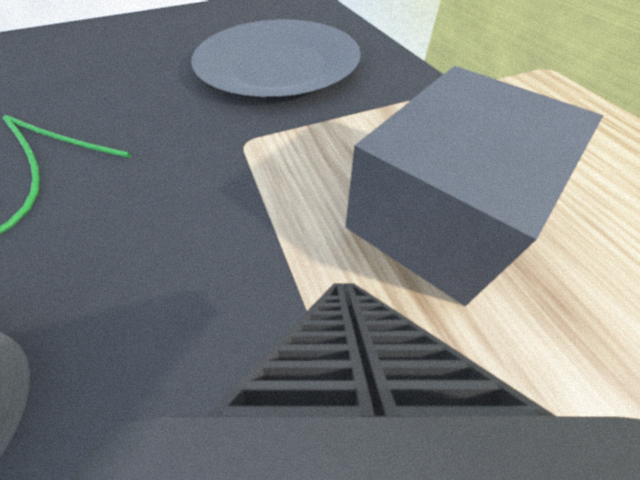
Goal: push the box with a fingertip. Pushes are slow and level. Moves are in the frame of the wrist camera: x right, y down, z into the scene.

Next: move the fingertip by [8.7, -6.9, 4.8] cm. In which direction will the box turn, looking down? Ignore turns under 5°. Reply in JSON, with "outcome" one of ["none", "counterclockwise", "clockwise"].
{"outcome": "counterclockwise"}

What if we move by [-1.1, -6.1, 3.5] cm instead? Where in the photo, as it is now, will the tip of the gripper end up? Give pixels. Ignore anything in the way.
[319, 177]

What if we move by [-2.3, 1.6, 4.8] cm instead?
[299, 307]

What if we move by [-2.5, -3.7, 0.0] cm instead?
[286, 215]

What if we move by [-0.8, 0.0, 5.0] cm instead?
[324, 281]

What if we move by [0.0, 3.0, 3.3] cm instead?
[338, 340]

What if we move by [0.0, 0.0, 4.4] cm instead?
[337, 283]

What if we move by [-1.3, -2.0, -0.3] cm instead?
[313, 253]
